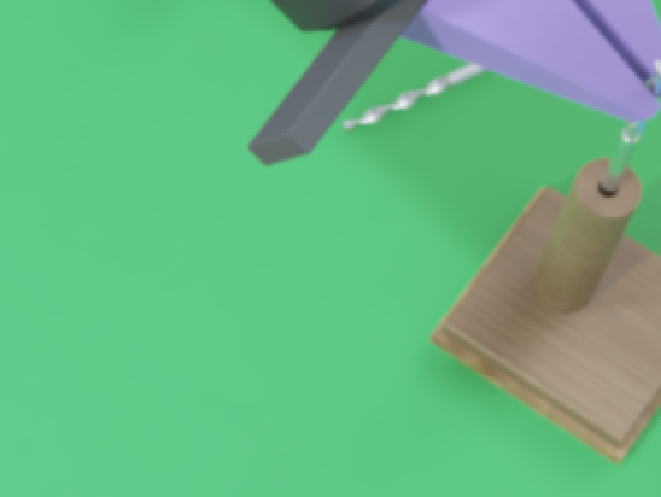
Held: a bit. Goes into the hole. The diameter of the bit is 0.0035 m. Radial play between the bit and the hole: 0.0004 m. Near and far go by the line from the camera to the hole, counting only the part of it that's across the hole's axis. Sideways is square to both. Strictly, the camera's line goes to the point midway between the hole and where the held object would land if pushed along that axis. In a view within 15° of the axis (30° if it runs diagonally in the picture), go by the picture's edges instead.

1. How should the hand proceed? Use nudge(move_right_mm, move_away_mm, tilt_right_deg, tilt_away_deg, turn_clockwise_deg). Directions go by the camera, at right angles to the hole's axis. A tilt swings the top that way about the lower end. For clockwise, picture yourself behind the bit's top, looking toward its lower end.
nudge(0.2, -0.1, 0, 0, 0)
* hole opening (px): (608, 187)
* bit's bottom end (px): (609, 183)
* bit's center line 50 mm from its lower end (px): (659, 70)
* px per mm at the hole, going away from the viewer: 4.2
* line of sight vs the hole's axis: 28°
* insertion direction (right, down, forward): [0.04, 0.43, 0.90]
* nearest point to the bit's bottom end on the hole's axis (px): (609, 184)
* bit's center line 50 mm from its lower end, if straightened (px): (660, 73)
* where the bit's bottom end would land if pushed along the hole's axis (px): (607, 187)
